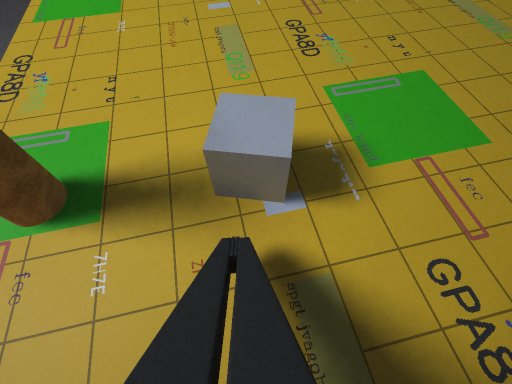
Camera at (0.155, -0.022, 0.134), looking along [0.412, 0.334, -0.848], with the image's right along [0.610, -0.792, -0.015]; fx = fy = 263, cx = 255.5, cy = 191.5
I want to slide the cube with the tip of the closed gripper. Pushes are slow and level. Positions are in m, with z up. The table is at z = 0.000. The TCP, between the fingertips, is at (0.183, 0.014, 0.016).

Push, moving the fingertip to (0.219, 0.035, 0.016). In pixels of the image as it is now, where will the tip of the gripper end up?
(248, 174)

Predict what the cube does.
It slides along with almost no turn.

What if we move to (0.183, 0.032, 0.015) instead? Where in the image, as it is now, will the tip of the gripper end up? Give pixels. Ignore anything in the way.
(209, 225)
